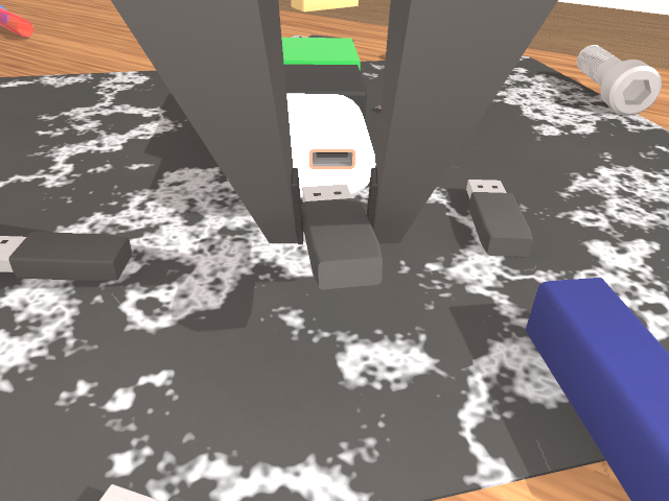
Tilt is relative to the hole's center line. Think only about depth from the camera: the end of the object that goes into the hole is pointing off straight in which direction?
Away from the camera

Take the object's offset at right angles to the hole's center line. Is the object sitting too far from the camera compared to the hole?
No

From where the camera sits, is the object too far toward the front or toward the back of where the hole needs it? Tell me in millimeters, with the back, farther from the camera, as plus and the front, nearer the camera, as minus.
-2.6 mm

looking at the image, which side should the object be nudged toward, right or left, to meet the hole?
right

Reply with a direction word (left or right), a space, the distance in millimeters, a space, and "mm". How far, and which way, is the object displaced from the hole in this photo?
left 3.4 mm

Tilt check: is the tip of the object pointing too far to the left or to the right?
left

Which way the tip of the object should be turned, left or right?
It should be turned to the right.
